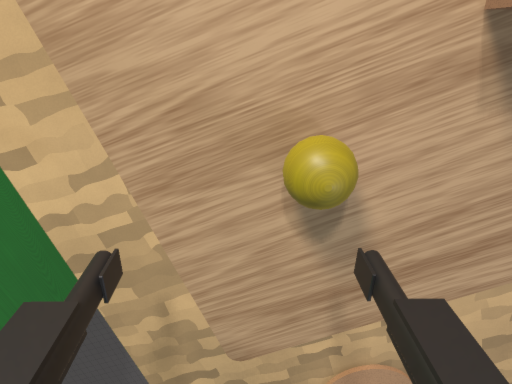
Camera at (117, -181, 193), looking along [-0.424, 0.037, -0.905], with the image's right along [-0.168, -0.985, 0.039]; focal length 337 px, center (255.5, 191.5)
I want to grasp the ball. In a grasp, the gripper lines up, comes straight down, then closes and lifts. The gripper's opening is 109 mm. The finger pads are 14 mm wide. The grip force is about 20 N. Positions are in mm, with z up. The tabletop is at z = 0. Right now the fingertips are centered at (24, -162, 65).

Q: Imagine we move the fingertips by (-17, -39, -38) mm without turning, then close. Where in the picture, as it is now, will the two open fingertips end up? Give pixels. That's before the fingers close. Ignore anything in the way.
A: (218, 233) and (403, 233)

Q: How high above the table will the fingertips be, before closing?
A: 27 mm

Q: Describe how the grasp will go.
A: The fingers miss it, and close on air.
